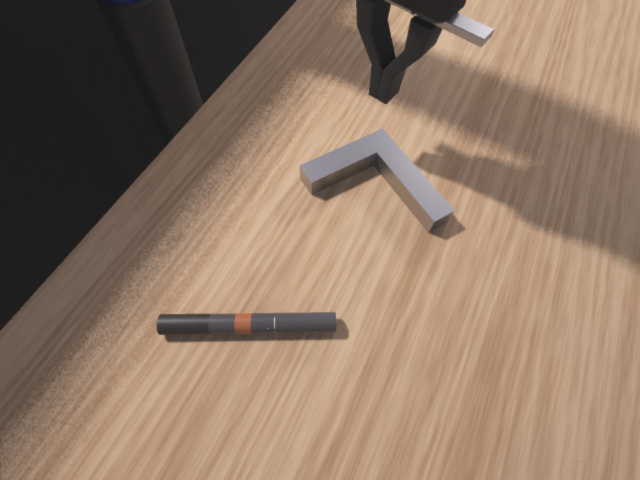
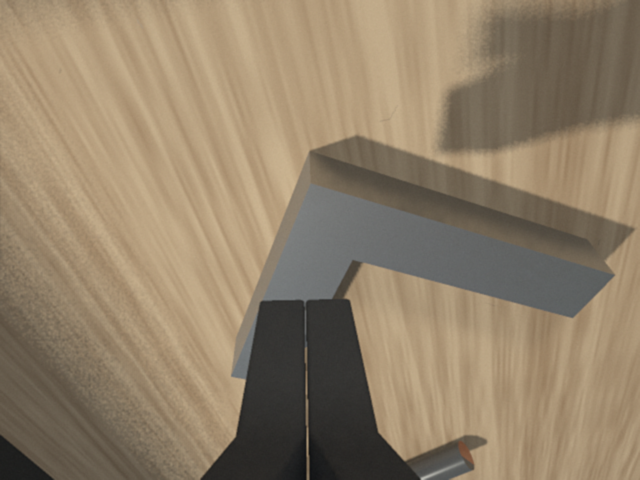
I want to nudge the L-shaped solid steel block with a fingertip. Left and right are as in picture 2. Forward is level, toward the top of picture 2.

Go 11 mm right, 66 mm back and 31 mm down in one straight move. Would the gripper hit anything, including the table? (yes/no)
no
